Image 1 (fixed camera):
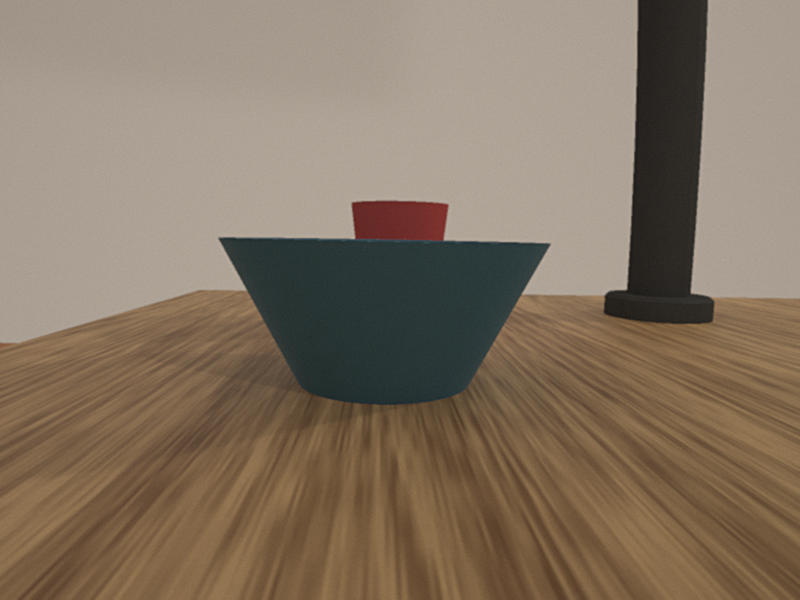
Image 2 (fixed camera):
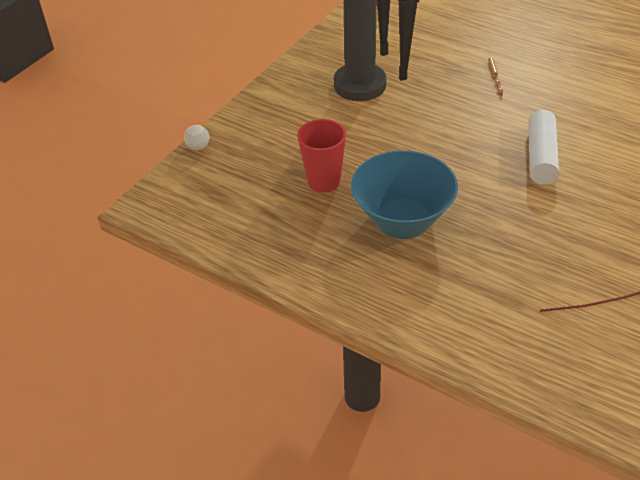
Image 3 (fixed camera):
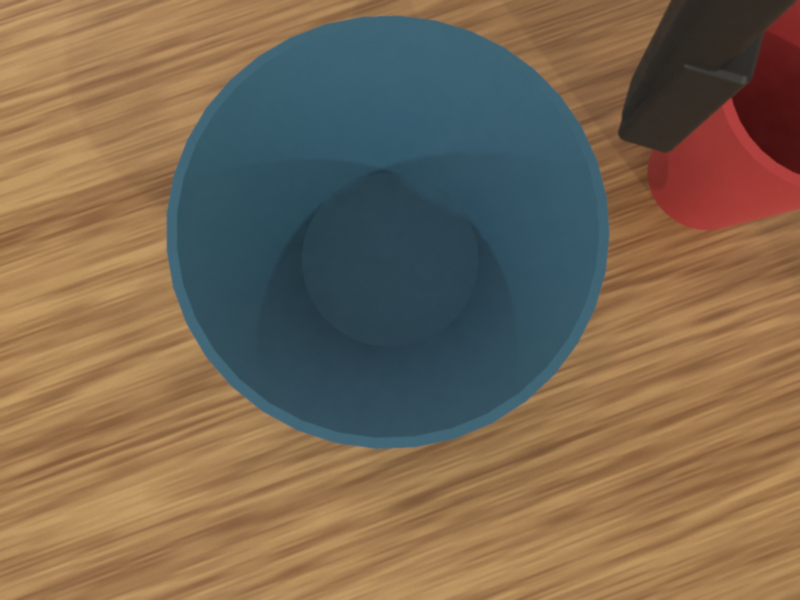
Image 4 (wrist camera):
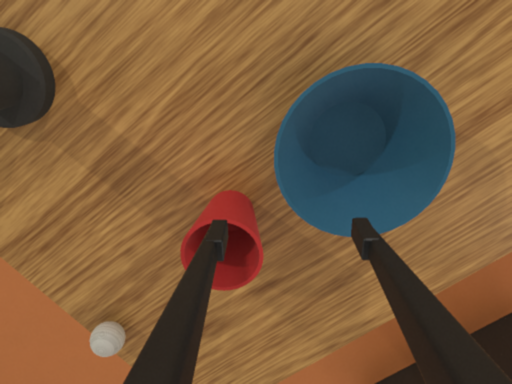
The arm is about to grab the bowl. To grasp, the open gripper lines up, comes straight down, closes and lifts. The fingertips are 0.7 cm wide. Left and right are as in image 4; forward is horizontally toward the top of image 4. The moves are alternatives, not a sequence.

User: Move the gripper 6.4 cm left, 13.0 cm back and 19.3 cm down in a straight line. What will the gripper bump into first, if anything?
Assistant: The cup

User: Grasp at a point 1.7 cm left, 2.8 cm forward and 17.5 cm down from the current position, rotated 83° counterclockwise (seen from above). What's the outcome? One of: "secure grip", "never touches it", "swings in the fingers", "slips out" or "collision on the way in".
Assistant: never touches it

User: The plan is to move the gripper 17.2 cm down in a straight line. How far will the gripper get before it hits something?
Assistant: All the way
